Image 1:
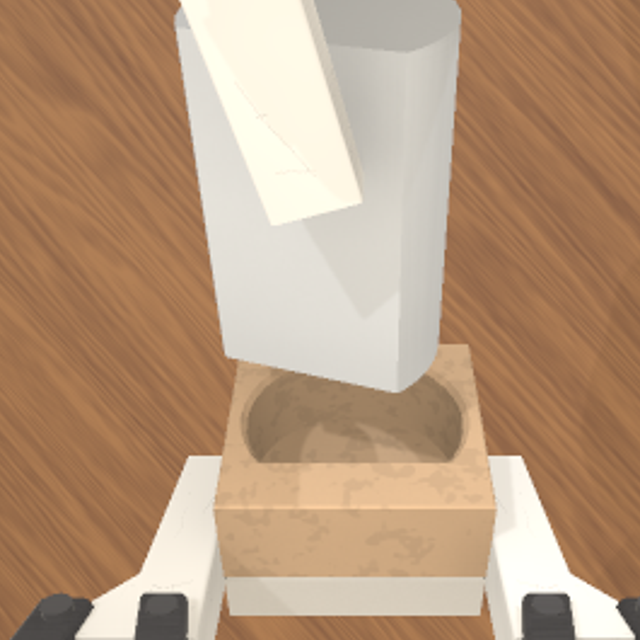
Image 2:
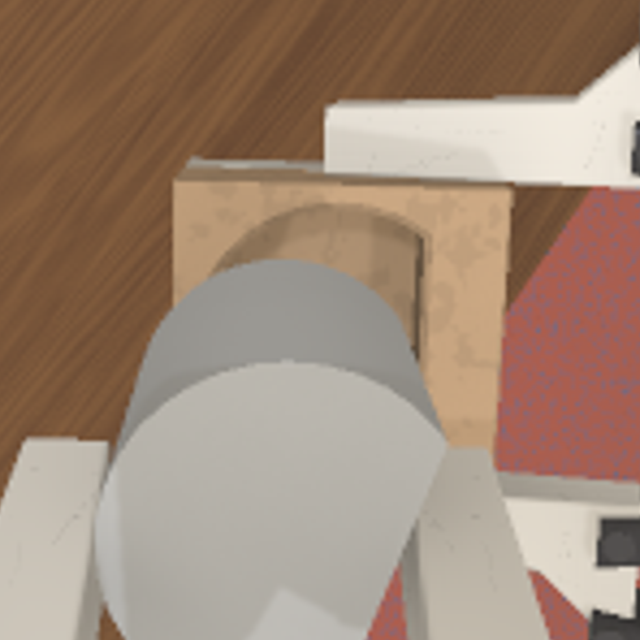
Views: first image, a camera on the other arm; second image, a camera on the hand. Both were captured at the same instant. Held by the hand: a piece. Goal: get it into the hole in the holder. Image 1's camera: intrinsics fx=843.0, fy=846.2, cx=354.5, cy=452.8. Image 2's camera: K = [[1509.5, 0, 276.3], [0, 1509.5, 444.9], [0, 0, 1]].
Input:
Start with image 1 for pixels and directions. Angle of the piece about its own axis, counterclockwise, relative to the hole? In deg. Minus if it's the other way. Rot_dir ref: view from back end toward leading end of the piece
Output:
-19
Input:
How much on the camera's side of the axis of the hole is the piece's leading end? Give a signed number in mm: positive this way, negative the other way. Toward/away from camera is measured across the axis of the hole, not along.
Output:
-7
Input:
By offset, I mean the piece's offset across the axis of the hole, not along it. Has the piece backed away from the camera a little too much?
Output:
Yes
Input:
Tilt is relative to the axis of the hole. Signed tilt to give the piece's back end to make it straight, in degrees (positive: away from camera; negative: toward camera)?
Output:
+2°
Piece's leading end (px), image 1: (331, 337)
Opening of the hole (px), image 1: (355, 416)
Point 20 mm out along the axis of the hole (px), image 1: (355, 320)
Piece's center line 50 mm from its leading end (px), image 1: (319, 32)
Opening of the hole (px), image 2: (336, 350)
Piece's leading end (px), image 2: (281, 401)
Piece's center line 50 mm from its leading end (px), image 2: (286, 539)
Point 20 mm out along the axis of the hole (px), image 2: (338, 387)
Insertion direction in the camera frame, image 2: [0.03, -0.29, 0.96]
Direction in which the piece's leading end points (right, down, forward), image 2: [-0.01, -0.30, 0.95]
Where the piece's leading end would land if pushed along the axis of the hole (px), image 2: (283, 378)
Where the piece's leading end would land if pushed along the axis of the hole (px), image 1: (332, 391)
